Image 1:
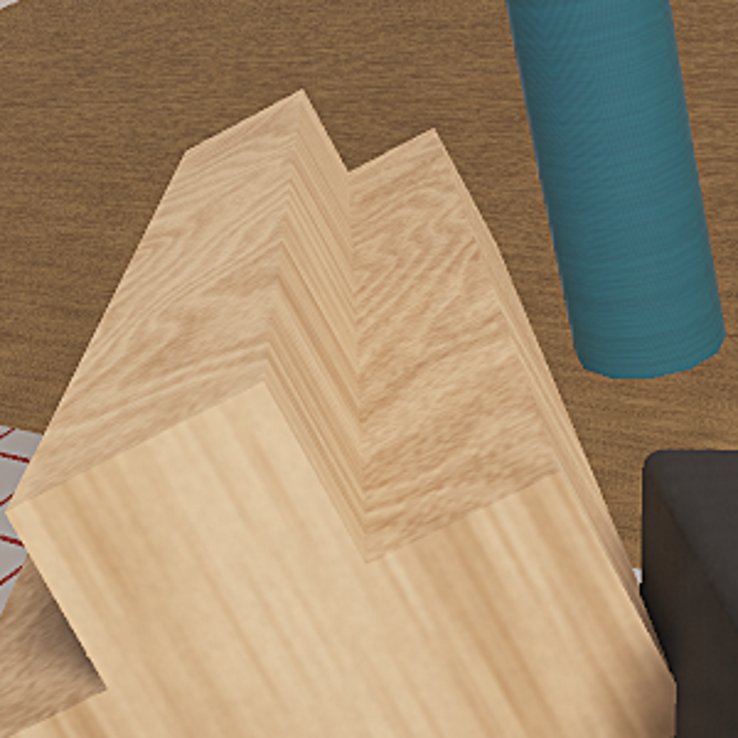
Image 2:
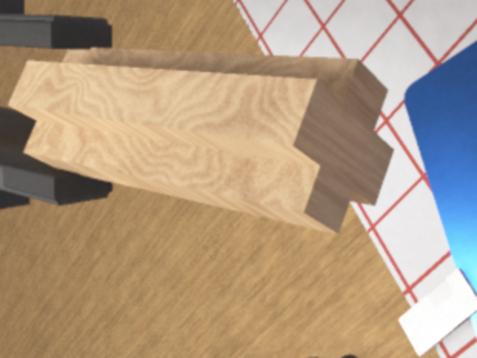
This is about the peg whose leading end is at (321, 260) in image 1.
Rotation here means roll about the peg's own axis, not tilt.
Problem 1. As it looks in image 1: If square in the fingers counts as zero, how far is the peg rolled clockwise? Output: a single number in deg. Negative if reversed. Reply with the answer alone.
-28

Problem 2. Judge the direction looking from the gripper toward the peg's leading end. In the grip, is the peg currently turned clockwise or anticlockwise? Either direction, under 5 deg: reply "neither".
anticlockwise

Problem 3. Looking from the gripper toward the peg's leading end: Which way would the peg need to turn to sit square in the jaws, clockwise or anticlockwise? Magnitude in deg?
clockwise, 28 deg

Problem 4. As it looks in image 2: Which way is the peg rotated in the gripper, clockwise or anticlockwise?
clockwise
